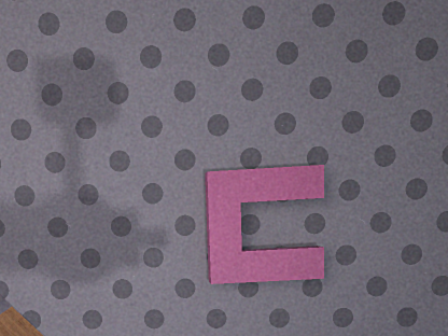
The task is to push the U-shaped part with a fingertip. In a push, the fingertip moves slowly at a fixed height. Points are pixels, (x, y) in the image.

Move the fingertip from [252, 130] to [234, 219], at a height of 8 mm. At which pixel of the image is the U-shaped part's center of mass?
[256, 225]

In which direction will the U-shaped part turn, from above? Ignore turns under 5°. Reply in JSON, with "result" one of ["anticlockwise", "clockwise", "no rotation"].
{"result": "anticlockwise"}
